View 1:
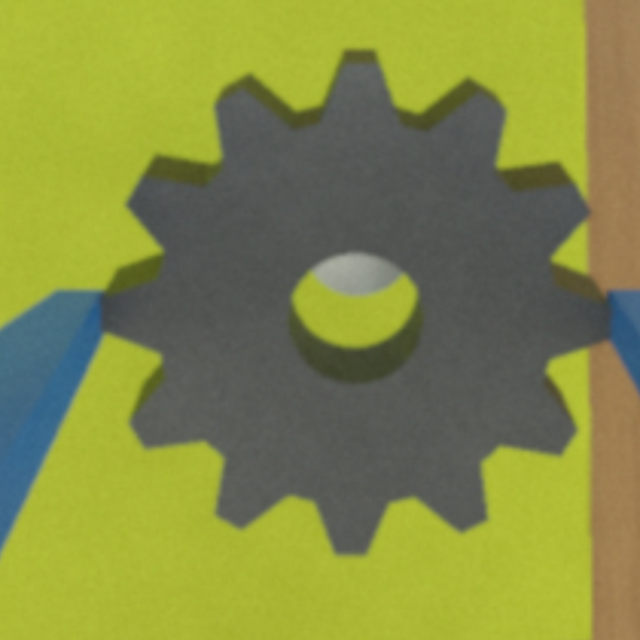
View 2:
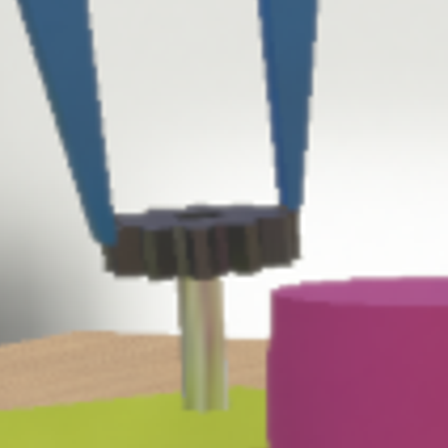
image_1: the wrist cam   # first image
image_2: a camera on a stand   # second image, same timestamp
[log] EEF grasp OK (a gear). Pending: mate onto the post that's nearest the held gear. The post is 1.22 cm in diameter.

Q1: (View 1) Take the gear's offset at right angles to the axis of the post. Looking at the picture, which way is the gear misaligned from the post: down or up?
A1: Down
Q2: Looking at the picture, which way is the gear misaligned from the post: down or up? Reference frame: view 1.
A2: Down
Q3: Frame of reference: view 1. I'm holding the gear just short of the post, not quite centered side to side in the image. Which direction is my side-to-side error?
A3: Leftward.
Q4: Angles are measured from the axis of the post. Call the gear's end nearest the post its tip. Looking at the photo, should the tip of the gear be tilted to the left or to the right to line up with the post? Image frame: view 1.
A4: To the left.
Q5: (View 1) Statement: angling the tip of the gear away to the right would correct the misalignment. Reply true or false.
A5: false
